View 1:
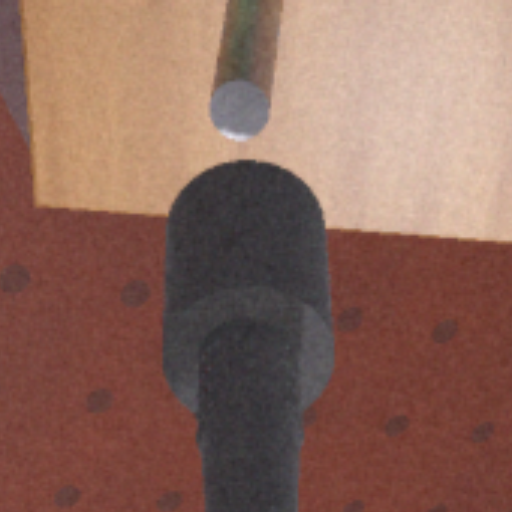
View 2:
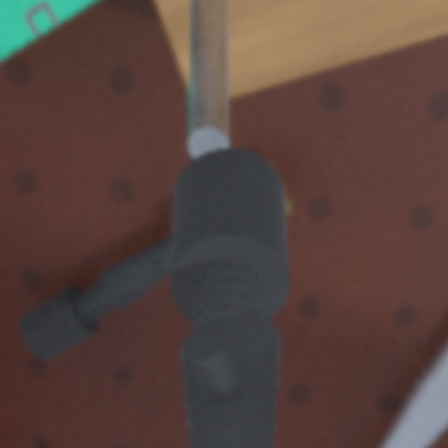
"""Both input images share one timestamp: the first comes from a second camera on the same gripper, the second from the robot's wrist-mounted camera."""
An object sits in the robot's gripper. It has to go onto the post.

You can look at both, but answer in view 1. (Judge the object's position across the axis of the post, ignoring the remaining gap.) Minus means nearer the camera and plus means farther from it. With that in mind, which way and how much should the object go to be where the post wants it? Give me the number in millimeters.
-3 mm
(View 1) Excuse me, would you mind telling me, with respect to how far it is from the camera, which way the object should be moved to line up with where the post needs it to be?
Nearer the camera
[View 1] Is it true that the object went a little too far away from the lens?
Yes
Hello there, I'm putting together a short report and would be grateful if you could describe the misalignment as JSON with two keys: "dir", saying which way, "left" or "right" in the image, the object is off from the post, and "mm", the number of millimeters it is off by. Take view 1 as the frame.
{"dir": "right", "mm": 2}
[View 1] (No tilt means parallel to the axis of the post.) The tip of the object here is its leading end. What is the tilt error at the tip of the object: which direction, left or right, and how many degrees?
Left, 5°
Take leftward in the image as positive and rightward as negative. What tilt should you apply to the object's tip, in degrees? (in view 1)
-5°
